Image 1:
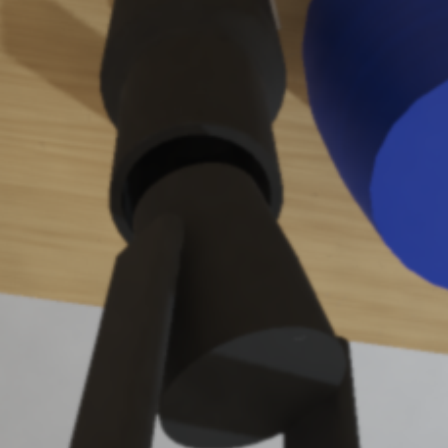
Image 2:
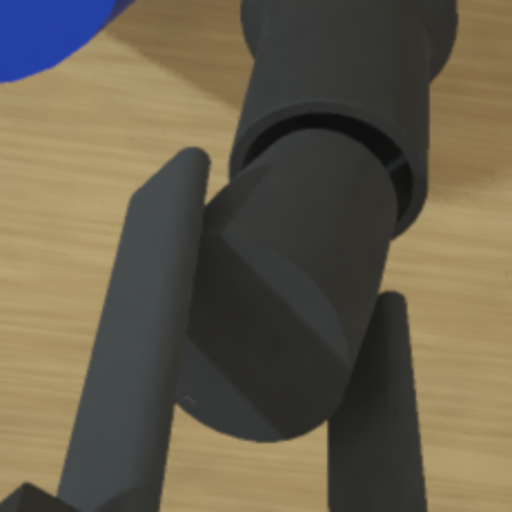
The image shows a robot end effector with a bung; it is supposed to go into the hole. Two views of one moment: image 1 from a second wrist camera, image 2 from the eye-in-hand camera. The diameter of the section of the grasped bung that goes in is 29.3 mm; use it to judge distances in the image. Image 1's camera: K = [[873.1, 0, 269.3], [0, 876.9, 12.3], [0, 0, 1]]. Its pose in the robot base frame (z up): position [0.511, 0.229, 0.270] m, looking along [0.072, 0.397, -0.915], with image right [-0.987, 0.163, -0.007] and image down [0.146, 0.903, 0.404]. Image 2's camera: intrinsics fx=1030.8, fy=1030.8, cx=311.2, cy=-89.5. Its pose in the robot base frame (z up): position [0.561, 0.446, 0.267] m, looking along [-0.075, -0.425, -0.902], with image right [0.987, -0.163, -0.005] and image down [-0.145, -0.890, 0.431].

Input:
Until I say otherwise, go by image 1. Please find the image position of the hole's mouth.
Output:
(196, 199)

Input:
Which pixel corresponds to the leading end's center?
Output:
(197, 211)

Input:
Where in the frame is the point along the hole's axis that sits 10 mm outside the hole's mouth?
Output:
(197, 230)

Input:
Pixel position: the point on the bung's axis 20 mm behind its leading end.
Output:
(223, 294)

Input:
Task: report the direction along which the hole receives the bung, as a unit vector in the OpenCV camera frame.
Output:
[-0.09, -0.38, 0.92]

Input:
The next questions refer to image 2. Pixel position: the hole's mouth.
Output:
(327, 181)

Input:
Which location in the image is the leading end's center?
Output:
(325, 197)

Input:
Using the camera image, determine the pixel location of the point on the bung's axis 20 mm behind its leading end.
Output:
(285, 262)

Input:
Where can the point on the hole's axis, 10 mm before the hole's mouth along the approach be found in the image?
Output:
(321, 223)

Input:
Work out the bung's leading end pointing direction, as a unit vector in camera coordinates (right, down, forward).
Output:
[0.31, -0.23, 0.92]

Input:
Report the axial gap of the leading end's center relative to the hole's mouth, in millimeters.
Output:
3.9

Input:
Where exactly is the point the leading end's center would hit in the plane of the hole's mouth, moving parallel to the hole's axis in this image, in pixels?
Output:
(327, 181)

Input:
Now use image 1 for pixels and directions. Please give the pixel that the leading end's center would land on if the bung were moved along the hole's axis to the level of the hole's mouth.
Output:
(196, 199)

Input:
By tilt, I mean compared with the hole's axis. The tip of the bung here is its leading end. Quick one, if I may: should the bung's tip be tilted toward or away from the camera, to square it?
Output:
Away

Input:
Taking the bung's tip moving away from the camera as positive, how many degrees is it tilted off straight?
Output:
-12°
